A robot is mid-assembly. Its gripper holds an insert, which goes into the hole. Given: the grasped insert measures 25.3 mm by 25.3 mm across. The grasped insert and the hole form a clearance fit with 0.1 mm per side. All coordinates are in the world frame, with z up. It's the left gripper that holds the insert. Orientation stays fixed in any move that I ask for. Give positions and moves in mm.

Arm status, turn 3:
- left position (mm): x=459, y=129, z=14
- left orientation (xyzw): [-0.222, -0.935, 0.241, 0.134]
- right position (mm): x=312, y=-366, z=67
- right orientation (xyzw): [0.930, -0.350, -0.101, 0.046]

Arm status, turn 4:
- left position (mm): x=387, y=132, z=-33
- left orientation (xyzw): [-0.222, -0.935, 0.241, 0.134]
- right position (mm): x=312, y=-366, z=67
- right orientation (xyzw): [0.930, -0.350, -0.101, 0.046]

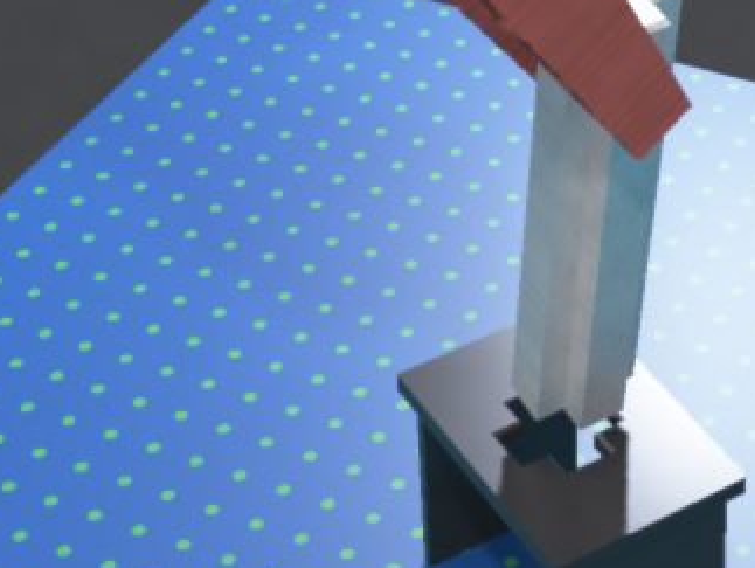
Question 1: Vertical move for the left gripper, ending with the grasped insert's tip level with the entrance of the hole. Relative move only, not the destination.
x=0, y=0, z=-7
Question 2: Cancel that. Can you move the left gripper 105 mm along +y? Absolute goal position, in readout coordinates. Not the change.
x=387, y=237, z=-33
